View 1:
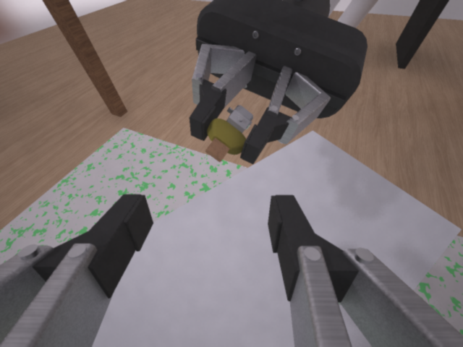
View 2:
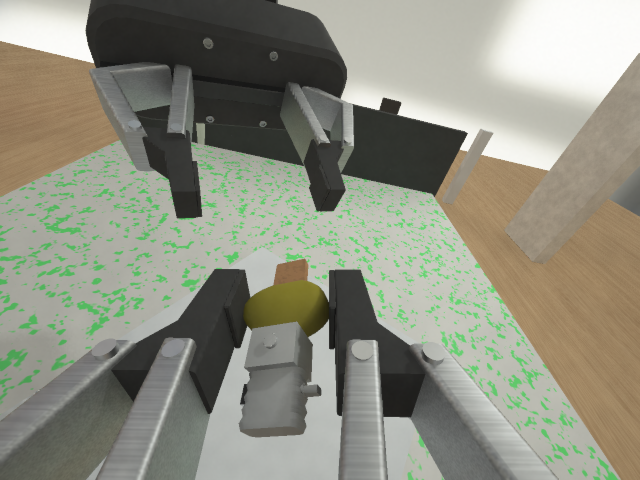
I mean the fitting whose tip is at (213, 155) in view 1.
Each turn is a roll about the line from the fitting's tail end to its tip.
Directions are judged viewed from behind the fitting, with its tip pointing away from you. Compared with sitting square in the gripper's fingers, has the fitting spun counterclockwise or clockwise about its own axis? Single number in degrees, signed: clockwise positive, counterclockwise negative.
-16.9

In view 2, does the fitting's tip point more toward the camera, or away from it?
Away

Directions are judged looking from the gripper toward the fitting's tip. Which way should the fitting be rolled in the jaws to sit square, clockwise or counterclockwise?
Clockwise
